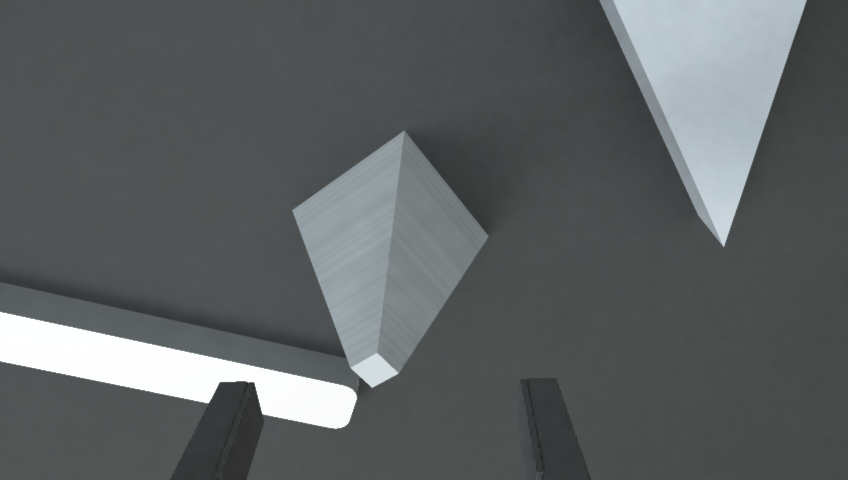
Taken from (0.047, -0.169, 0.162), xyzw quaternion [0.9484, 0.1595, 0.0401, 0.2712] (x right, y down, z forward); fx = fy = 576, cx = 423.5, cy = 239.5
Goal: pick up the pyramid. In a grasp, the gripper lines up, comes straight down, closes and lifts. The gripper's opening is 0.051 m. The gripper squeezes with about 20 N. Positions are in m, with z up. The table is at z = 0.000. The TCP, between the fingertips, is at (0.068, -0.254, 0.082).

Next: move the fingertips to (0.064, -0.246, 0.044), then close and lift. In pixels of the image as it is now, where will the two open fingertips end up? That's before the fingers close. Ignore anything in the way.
(286, 256) and (495, 253)

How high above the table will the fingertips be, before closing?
0.044 m

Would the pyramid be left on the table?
Yes
